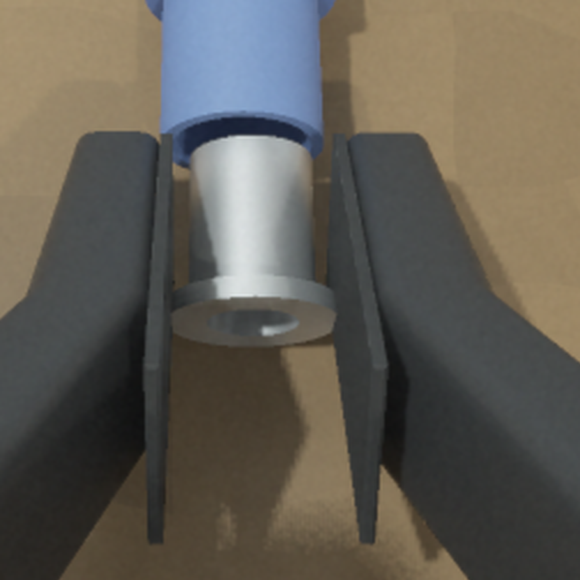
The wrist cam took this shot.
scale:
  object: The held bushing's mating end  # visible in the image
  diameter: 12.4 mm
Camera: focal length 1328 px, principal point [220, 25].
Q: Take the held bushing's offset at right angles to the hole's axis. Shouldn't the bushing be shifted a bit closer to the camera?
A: Yes

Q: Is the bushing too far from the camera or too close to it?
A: Too far from the camera, by 1.0 mm.

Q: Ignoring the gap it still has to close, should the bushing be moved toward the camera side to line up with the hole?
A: Yes

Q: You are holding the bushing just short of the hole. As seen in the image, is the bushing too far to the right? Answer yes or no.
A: Yes
